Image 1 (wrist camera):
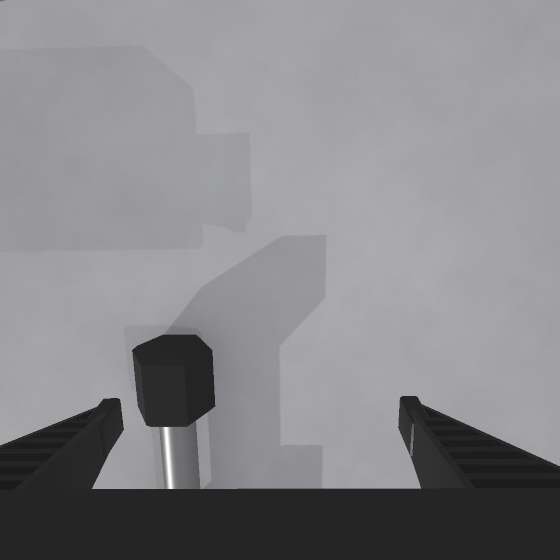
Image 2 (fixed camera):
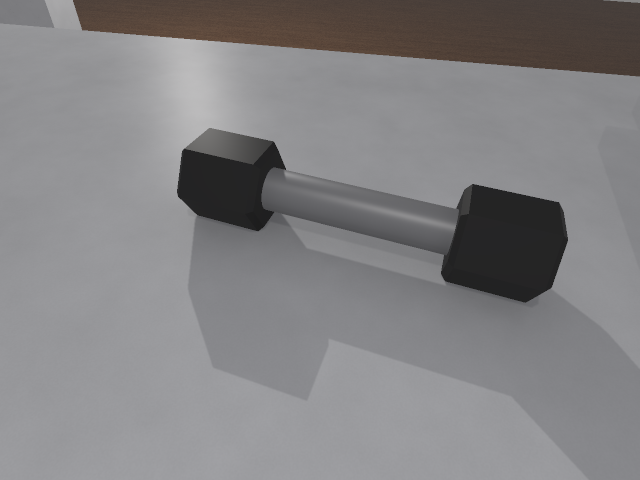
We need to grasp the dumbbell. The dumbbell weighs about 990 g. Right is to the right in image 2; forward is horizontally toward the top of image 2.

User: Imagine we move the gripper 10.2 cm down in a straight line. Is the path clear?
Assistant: Yes
